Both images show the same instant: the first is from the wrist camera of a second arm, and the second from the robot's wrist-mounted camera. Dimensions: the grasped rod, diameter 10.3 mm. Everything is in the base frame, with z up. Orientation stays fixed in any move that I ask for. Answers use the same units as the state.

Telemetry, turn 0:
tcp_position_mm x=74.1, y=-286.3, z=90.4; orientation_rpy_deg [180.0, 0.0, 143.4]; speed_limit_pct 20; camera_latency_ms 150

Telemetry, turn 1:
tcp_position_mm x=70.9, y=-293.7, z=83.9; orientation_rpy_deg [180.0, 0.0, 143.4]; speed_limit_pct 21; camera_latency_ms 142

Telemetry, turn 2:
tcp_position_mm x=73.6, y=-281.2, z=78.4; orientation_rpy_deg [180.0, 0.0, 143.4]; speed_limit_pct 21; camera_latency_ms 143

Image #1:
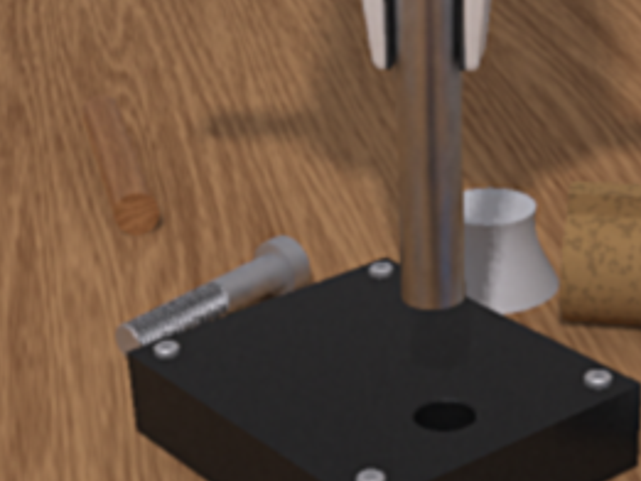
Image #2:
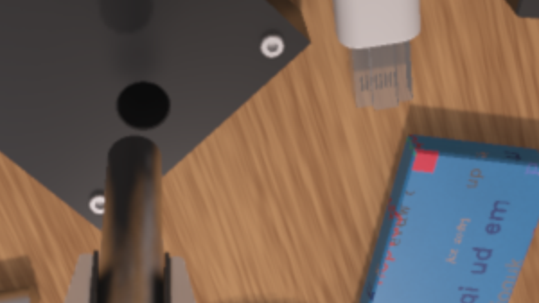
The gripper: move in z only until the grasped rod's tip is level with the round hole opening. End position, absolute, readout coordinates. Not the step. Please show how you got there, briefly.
Now at x=73.6, y=-281.2, z=78.4
Move by x=0.0, y=0.0, z=-22.5
x: 73.6 + 0.0 = 73.6
y: -281.2 + 0.0 = -281.2
z: 78.4 - 22.5 = 55.9
Final answer: x=73.6, y=-281.2, z=55.9
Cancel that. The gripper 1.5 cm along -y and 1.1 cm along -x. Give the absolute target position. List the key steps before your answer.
Now at x=73.6, y=-281.2, z=78.4
Move by x=-11.0, y=-15.0, z=0.0
x: 73.6 - 11.0 = 62.6
y: -281.2 - 15.0 = -296.2
z: 78.4 + 0.0 = 78.4
Final answer: x=62.6, y=-296.2, z=78.4
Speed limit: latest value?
21%
